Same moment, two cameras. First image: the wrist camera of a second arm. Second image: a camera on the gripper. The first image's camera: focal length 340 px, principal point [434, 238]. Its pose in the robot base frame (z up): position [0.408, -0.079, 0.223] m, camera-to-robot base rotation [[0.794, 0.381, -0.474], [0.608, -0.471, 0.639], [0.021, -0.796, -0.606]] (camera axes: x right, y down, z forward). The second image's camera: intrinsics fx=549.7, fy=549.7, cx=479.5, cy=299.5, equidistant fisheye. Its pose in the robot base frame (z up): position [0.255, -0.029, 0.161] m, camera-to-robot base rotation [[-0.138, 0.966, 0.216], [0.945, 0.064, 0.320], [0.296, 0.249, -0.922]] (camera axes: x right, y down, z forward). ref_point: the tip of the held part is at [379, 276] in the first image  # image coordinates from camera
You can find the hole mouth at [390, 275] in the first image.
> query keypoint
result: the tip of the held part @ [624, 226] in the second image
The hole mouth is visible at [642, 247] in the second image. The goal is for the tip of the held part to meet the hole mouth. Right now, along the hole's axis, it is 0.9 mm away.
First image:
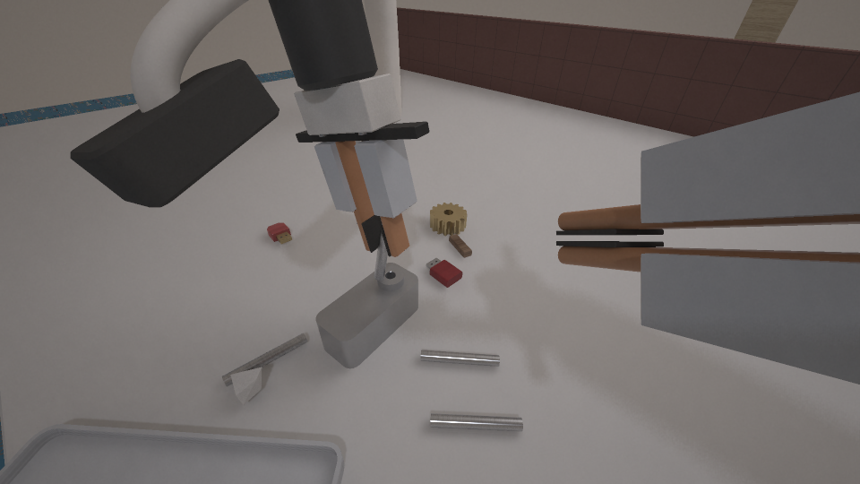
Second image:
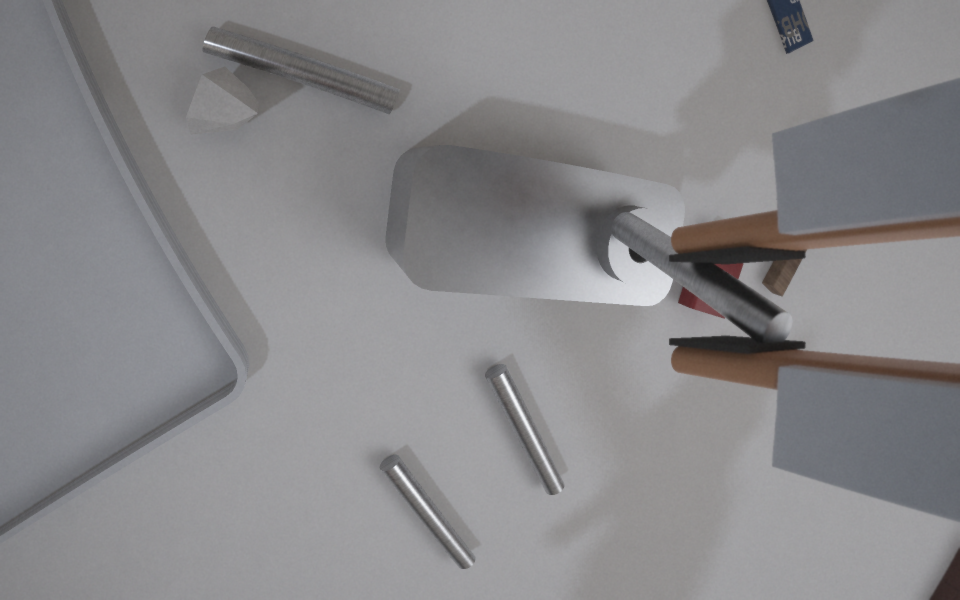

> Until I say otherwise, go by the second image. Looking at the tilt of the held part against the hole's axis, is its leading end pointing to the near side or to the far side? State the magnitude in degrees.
Near side, 3 degrees
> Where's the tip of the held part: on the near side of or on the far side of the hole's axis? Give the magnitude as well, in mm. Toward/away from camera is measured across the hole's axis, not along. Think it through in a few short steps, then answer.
The second image: leading end at [624, 226], hole at [642, 247]
The first image: leading end at [379, 276], hole at [390, 275]
Let g be the gap along the axis, d the offset away from the second image's camera, and s the offset downward in the second image
s ≈ -4.1 mm
In the second image it looks -5.9 mm out along the axis: 0.58 g + 0.82 d + 0.02 s = -5.9
In the first image it looks -8.8 mm across the axis (right is positive): 0.79 d + 0.61 s = -8.8
Solving: g = 1.2 mm, d = -8.0 mm
Final answer: Near side, 8.0 mm
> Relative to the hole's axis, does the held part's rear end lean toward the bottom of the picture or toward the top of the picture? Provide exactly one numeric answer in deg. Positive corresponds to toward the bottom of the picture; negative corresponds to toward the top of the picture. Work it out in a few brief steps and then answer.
Leading end at [624, 226]
50 mm back along its center line: [754, 314]
If it were straight, that would be at [763, 263]
The difference has a component of 51.4 px toward the bottom of the picture
At about 5.32 px/mm, that's 51.4 / 5.32 = 9.7 mm
Its rear end leans asin(9.7 / 50) = 11° that way, so its leading end points toward the top of the picture
Final answer: 11
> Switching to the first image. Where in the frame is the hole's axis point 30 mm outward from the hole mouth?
[388, 245]
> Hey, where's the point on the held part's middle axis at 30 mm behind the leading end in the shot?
[383, 249]
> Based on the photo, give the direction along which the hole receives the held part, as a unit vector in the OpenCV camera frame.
[-0.02, 0.80, 0.61]
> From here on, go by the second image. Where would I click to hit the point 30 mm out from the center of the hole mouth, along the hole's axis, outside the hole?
[714, 270]
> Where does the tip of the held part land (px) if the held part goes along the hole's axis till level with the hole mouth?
[622, 225]
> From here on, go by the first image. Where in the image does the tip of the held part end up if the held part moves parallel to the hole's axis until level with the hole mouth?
[379, 277]
